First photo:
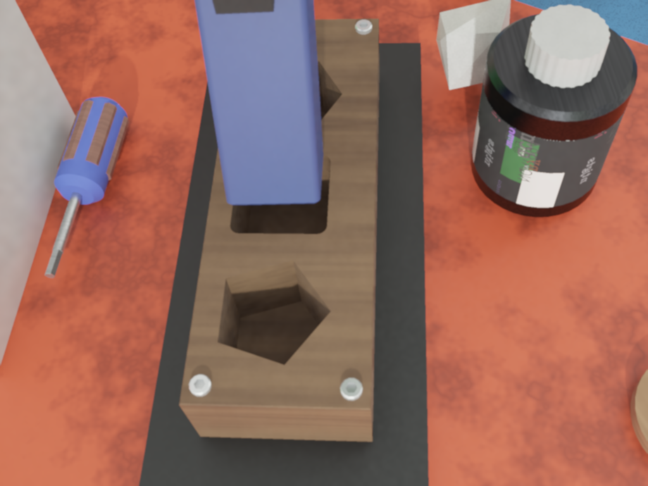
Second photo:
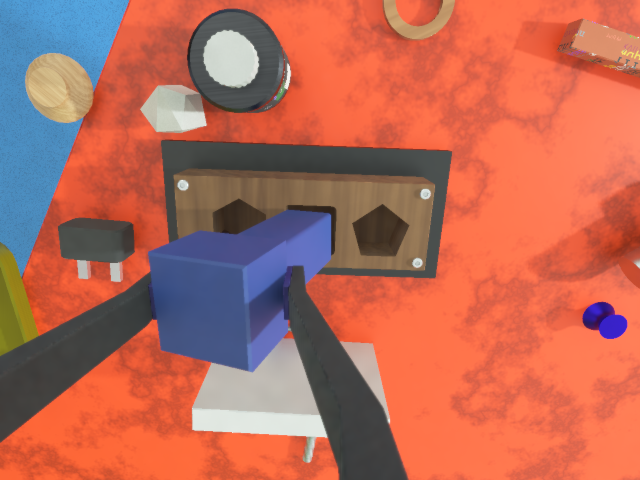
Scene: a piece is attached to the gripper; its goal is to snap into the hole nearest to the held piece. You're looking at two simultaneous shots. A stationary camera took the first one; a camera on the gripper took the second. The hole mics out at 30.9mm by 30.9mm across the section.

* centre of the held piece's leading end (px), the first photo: (277, 179)
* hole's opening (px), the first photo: (281, 193)
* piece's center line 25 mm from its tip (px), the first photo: (269, 110)
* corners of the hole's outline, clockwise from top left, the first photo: (239, 155), (331, 154), (326, 234), (229, 233)
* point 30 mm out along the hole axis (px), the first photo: (269, 134)
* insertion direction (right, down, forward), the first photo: [0.07, 0.51, 0.86]
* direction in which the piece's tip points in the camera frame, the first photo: [0.05, 0.78, 0.62]
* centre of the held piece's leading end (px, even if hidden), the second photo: (308, 234)
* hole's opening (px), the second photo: (309, 230)
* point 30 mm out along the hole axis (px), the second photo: (308, 246)
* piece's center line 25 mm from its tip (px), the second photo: (290, 247)
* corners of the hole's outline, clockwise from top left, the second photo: (284, 204), (337, 206), (334, 255), (283, 254)
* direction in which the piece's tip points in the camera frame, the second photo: [0.35, -0.28, 0.90]
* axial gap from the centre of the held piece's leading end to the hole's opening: 0.006 m
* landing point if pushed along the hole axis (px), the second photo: (308, 231)
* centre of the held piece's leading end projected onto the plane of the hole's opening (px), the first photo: (279, 191)
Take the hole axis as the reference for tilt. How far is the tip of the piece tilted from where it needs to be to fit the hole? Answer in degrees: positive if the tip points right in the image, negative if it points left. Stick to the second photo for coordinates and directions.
+20°
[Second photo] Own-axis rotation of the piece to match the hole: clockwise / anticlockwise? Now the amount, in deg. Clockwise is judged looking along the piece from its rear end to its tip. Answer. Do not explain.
clockwise, 2 degrees
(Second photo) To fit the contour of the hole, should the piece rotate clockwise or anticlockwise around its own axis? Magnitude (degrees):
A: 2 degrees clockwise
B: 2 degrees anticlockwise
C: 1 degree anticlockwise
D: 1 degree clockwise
A
